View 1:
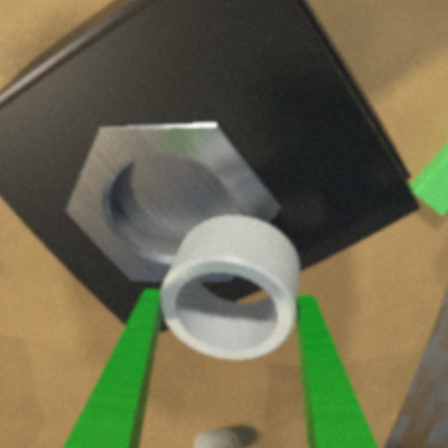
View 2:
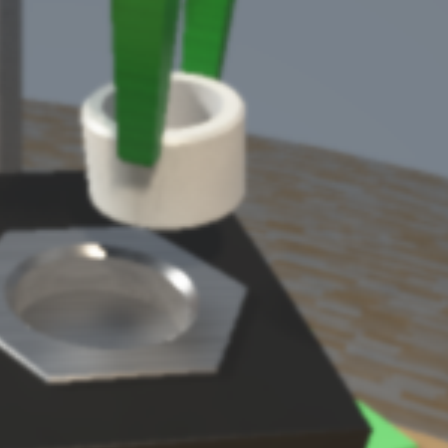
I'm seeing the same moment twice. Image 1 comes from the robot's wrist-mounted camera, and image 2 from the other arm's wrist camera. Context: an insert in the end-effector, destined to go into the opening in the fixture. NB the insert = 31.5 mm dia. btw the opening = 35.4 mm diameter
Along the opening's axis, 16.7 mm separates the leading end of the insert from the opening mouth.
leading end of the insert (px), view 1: (238, 267)
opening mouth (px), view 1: (169, 212)
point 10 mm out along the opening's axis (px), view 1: (164, 233)
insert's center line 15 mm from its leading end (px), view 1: (229, 302)
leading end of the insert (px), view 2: (167, 187)
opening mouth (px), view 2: (102, 292)
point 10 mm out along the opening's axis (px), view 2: (105, 249)
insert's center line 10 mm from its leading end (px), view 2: (165, 144)
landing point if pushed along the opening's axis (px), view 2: (158, 256)
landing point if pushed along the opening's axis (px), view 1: (239, 229)
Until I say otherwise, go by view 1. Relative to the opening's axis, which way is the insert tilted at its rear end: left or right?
left
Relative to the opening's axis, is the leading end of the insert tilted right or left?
right
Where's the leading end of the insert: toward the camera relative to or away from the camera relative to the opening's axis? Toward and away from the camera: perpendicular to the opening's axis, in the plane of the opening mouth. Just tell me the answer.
away
